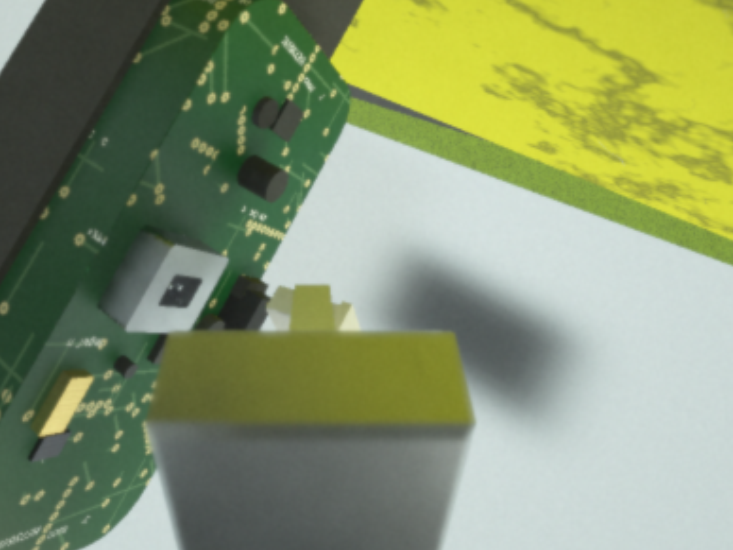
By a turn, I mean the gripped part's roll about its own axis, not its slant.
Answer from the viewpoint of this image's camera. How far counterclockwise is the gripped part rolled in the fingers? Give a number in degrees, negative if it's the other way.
13
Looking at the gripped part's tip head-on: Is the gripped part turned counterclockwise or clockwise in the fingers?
clockwise
